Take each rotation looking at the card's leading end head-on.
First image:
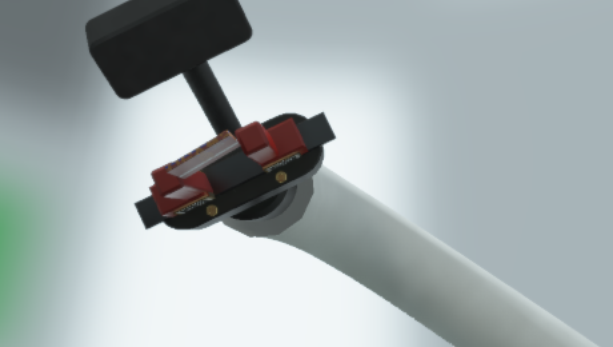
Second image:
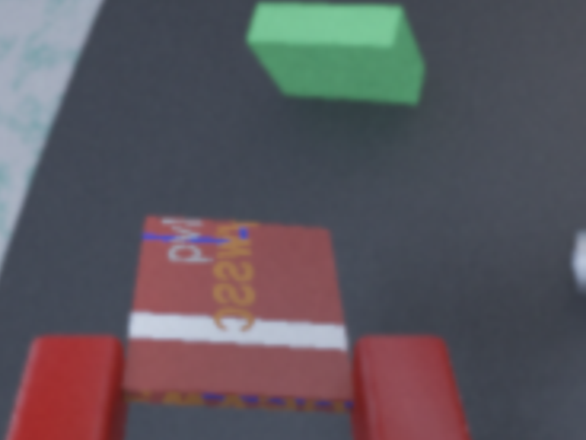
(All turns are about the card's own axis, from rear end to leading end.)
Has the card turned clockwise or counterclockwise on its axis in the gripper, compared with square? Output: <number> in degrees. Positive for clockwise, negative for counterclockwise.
-4.9

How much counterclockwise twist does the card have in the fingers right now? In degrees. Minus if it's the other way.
4.9
